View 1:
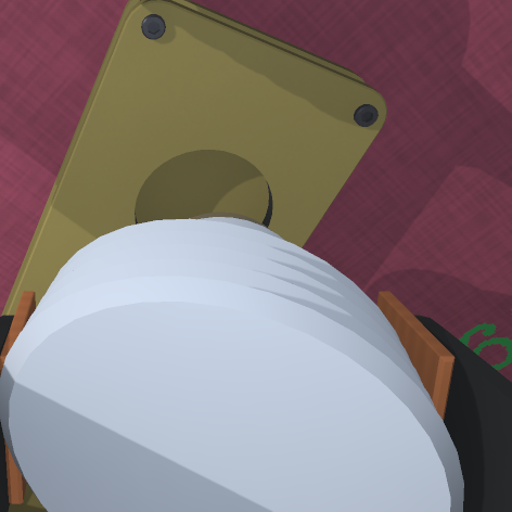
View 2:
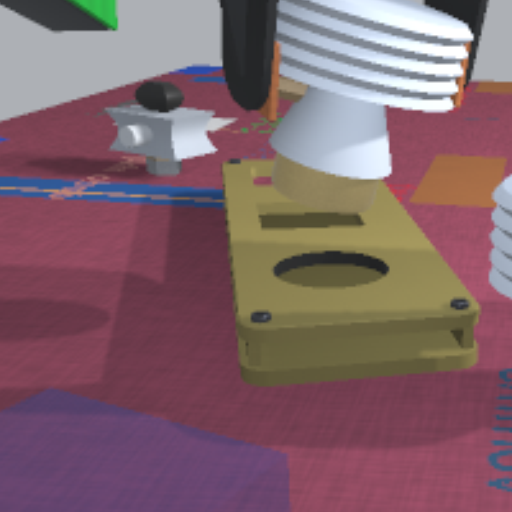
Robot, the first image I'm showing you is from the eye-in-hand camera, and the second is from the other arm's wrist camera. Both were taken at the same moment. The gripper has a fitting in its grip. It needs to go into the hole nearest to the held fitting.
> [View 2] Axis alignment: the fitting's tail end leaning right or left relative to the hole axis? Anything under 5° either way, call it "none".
Right

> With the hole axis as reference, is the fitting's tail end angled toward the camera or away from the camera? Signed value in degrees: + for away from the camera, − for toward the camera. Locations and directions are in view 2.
-5

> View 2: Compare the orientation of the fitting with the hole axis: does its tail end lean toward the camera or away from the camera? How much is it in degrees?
5° toward

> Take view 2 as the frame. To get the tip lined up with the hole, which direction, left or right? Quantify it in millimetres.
2.2 mm right

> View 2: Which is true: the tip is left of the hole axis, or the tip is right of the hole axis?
Left

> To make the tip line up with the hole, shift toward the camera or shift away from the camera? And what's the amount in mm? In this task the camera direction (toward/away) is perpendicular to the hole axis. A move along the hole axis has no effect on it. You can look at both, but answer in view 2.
1.5 mm toward

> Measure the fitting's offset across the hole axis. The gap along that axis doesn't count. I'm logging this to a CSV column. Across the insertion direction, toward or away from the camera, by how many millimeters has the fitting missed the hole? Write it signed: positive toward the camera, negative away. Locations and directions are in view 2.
-1.5
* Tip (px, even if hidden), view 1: (221, 275)
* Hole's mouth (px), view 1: (203, 212)
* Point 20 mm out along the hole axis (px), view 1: (215, 261)
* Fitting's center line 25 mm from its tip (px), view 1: (220, 339)
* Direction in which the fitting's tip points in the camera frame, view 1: [0.17, -0.29, 0.94]
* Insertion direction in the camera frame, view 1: [0.00, -0.47, 0.88]
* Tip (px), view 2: (322, 193)
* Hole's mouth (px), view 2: (331, 268)
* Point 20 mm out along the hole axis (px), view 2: (330, 200)
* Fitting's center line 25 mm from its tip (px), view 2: (342, 107)
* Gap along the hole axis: 21.7 mm
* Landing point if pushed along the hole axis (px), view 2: (323, 267)
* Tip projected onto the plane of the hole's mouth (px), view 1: (207, 220)

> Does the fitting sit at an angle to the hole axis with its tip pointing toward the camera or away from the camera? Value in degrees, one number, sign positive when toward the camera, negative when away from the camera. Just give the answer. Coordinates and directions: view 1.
-13
